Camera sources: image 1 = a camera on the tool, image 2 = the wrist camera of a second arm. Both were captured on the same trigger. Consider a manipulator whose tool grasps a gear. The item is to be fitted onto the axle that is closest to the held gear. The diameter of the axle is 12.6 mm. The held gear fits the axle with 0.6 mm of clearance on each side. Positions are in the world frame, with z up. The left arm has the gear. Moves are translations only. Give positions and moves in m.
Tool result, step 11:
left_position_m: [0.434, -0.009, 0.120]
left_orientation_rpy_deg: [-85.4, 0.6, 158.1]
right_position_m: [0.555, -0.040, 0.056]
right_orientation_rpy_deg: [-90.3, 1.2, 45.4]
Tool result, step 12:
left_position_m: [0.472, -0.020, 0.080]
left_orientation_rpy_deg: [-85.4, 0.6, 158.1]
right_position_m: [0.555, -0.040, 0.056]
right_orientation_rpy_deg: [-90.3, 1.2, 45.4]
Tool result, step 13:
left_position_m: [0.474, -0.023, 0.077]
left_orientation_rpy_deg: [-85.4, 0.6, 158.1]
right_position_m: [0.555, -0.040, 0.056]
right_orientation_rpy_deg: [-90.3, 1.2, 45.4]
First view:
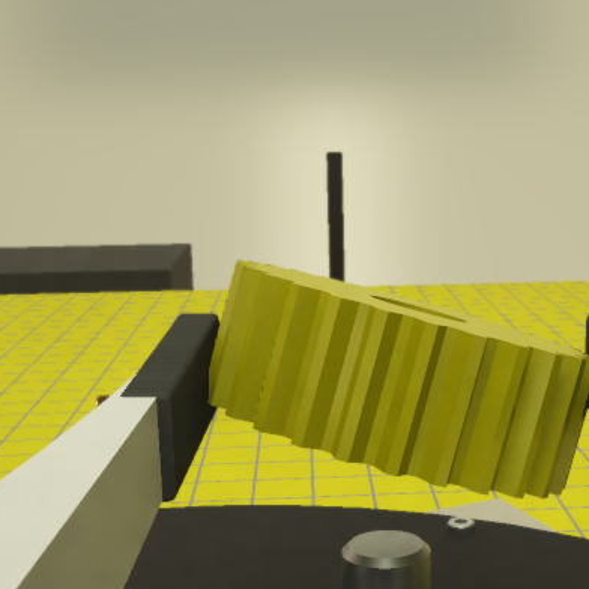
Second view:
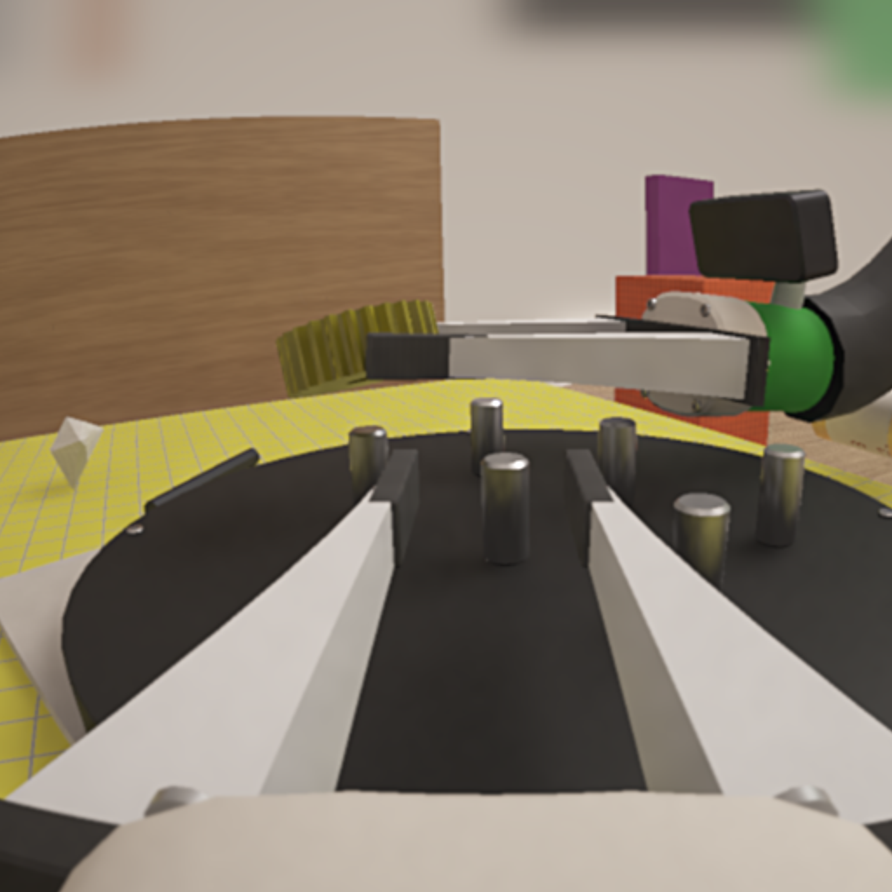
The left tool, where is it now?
[0.474, -0.023, 0.077]
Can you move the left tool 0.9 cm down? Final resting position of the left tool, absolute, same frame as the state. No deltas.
[0.474, -0.023, 0.068]
